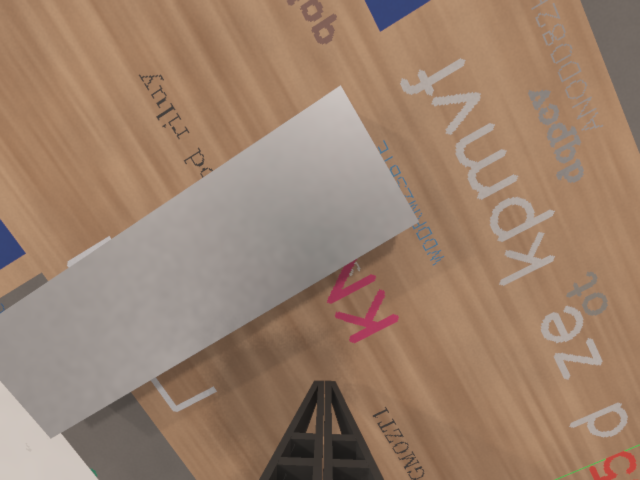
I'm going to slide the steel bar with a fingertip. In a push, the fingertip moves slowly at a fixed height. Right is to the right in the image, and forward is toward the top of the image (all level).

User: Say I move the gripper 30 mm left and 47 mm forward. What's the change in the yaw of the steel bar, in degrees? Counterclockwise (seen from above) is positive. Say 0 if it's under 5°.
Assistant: 18
